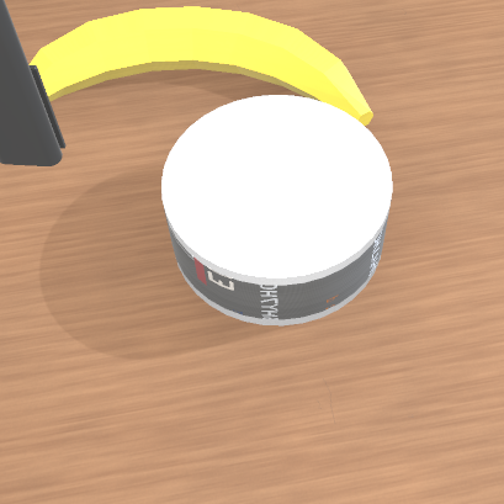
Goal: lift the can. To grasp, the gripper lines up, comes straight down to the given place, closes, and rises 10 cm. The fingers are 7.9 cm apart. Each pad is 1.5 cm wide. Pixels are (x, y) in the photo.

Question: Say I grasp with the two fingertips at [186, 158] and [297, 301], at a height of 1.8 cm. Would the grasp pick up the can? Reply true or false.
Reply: false
